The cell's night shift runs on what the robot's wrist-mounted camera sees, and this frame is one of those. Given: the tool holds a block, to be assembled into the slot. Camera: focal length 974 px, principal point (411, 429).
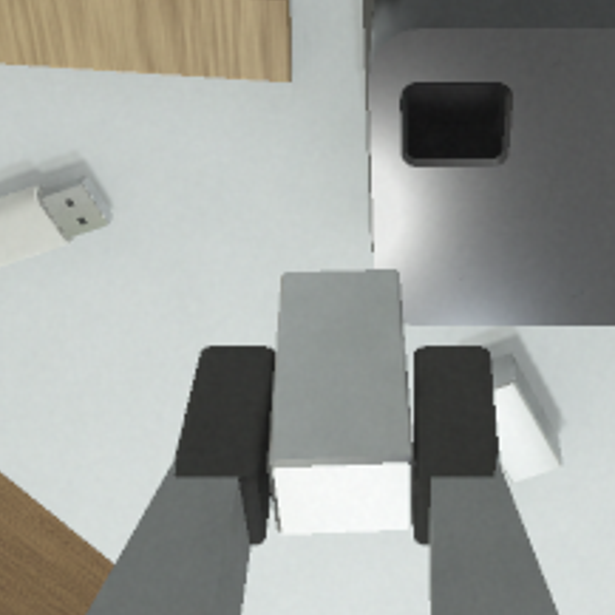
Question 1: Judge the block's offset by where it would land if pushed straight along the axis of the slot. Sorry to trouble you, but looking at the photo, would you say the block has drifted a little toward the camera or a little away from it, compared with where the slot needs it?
toward
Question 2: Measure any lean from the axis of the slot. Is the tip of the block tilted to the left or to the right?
The tip is tilted to the left.
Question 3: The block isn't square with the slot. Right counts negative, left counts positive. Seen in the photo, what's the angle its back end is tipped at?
-3°
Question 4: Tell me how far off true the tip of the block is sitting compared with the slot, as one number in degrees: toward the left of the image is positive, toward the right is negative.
3°
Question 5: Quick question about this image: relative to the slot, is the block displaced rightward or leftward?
It's displaced leftward.
